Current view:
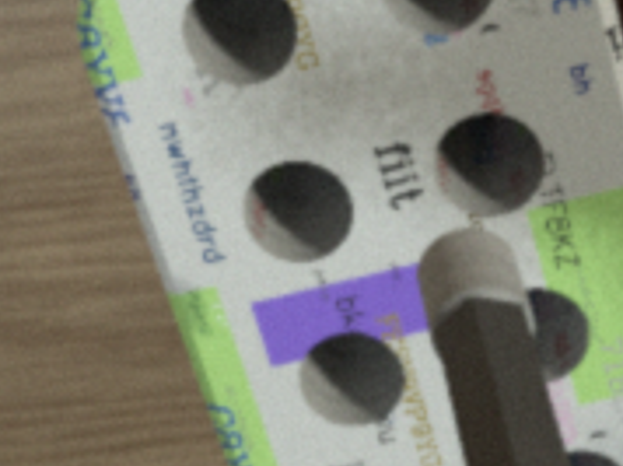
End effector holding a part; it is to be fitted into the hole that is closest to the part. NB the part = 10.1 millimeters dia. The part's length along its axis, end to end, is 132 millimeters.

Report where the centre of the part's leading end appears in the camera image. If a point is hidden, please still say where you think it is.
(465, 266)

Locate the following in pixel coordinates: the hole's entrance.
(488, 165)

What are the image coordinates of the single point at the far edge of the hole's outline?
(490, 216)

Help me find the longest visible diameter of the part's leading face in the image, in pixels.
80 px

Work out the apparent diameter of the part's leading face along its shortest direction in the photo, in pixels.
67 px

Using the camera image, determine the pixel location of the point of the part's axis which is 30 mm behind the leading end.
(511, 440)

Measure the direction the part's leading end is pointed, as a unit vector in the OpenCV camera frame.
[-0.10, -0.54, 0.84]

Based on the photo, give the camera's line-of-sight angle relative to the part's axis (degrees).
32°

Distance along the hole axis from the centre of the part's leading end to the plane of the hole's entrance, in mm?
34.9 mm

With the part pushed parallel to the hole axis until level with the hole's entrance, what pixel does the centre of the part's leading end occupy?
(462, 137)

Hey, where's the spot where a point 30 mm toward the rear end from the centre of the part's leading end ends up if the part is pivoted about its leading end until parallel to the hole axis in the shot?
(469, 412)

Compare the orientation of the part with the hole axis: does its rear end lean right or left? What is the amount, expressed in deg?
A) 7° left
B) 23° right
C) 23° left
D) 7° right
D

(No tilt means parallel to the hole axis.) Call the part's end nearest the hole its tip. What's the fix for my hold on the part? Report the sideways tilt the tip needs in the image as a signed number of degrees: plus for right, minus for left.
7°

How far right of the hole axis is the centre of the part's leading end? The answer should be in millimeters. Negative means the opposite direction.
-3.0

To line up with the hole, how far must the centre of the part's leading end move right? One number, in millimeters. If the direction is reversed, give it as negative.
3.0

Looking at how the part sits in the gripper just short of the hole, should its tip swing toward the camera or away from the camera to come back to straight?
Its tip should swing 6° away from the camera.

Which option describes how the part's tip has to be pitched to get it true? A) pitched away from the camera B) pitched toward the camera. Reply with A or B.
A

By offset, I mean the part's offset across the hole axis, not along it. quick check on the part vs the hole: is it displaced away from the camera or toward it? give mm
toward the camera, 3.7 mm

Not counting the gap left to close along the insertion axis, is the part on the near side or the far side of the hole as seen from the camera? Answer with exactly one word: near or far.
near
